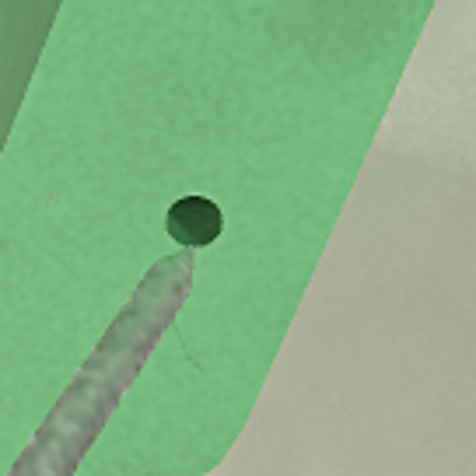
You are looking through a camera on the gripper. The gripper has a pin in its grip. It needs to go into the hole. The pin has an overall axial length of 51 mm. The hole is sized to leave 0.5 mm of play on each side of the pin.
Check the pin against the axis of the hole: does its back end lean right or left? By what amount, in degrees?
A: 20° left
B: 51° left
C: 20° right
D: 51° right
A
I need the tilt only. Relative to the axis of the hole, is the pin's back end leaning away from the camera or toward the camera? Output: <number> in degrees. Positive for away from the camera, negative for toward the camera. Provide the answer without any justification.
-3
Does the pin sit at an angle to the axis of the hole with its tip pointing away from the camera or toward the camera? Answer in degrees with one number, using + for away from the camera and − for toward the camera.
+3
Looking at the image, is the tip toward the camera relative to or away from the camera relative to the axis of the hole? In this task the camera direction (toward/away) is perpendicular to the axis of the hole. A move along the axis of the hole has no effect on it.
toward
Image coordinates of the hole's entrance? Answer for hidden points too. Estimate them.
[194, 221]
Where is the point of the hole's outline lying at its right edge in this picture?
[223, 220]
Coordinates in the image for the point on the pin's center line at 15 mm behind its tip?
[113, 365]
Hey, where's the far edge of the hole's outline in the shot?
[196, 247]
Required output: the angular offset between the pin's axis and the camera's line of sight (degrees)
34
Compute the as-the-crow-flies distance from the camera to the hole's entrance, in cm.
16.8 cm
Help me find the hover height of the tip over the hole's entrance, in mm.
11.4
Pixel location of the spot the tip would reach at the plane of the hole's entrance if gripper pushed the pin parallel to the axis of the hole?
[186, 164]
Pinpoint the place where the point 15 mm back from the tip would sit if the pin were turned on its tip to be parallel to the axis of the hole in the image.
[201, 378]
